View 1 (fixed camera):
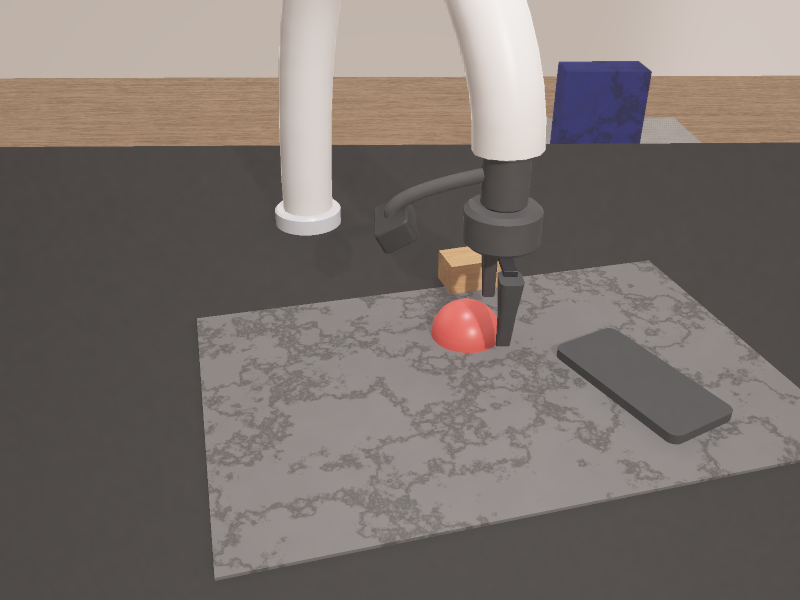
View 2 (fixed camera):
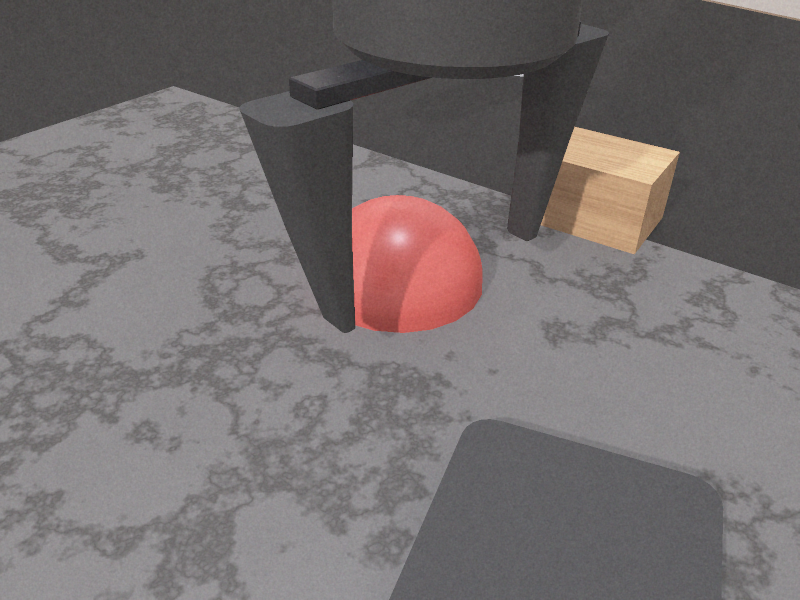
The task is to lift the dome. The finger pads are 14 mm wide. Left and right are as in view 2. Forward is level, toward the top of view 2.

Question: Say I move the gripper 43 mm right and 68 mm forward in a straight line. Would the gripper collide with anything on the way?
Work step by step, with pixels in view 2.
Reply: Path of the gripper's tip: [439, 275] to [523, 197]
Height above the table: 20 mm to 20 mm
After 27 mm, a finger hits the dome at [378, 281].
Answer: Yes.
